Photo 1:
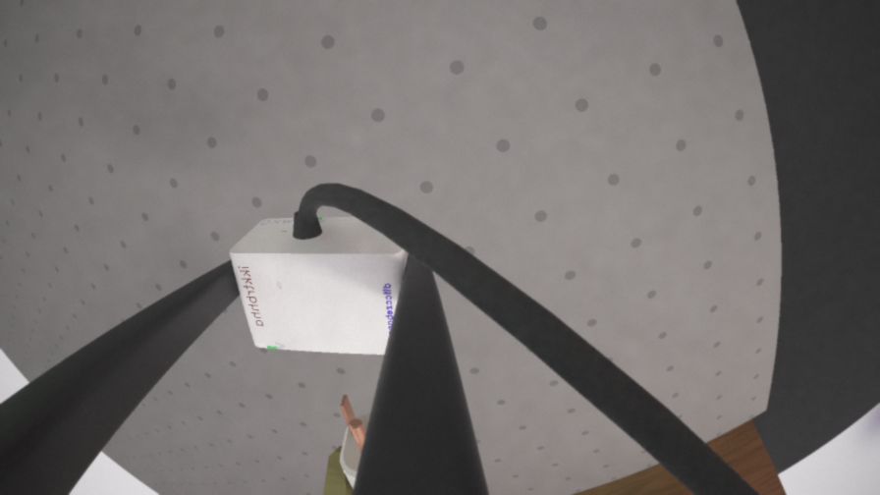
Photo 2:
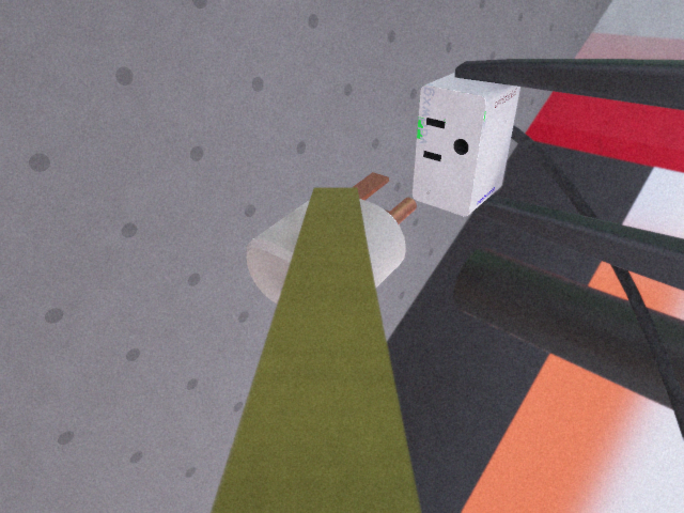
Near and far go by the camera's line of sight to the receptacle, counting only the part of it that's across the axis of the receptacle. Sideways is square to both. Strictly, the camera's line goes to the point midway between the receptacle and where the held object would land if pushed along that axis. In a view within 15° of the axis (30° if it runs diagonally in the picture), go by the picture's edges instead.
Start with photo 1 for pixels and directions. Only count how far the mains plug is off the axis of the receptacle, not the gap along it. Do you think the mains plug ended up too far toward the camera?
Yes

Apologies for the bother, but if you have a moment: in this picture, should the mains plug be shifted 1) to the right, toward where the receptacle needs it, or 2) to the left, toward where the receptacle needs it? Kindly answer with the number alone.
2

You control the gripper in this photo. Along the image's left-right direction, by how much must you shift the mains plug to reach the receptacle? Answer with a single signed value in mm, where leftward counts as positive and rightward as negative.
+5.6 mm

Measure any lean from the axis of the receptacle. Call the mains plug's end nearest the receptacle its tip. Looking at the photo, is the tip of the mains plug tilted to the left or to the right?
To the left.

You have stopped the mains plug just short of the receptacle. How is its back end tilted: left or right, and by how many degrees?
Right, 6°

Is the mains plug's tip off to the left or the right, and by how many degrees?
The left, 6°
